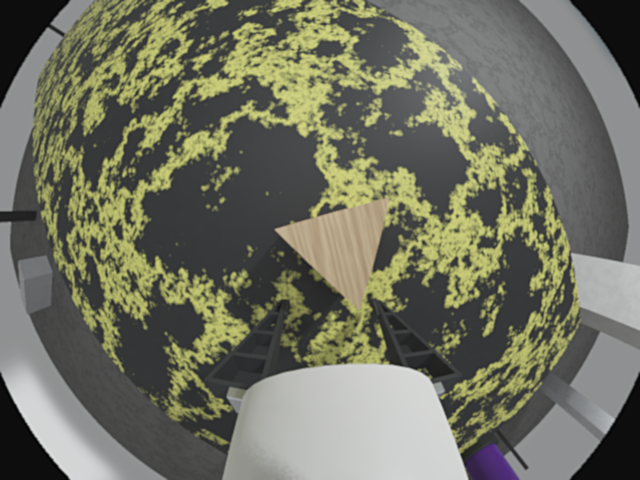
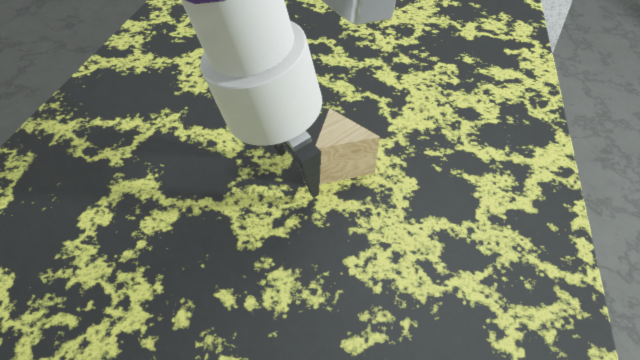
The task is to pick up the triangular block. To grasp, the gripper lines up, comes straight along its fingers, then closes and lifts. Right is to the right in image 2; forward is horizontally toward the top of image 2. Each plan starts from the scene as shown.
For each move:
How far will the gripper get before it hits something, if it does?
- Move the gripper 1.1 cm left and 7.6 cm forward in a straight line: About 1.9 cm
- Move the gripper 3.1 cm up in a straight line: All the way
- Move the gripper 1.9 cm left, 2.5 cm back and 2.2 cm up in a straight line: All the way
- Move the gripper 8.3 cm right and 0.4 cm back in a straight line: About 3.4 cm
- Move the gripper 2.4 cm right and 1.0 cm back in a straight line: All the way
